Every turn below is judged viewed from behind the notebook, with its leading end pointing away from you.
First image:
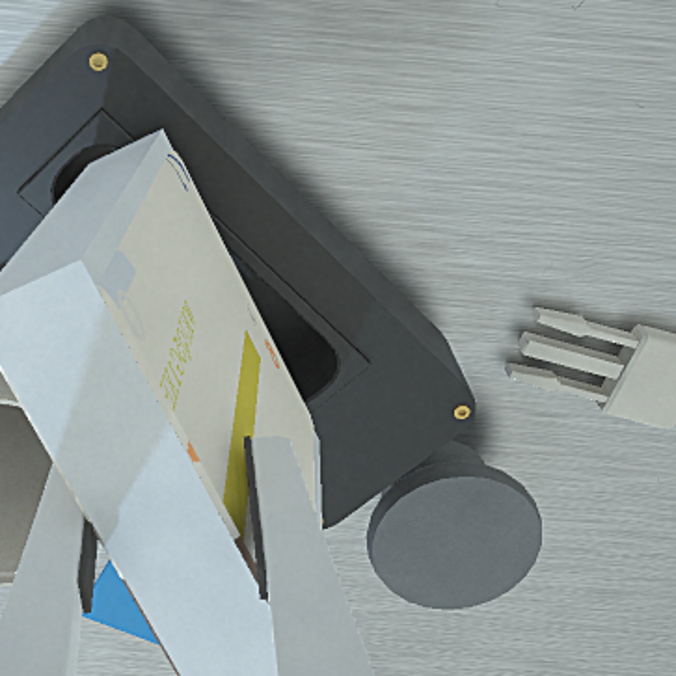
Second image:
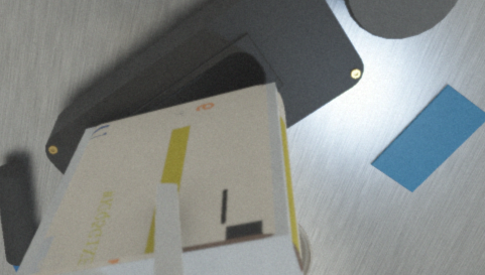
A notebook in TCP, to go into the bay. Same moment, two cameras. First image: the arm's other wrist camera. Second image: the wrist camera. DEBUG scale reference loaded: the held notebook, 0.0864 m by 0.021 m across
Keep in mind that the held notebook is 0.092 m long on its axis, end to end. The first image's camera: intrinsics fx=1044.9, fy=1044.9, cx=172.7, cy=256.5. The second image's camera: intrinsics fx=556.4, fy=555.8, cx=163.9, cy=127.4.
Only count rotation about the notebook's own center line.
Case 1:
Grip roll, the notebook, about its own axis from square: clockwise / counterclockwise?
counterclockwise

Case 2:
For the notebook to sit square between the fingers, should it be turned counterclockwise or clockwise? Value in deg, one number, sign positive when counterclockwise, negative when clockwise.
-21
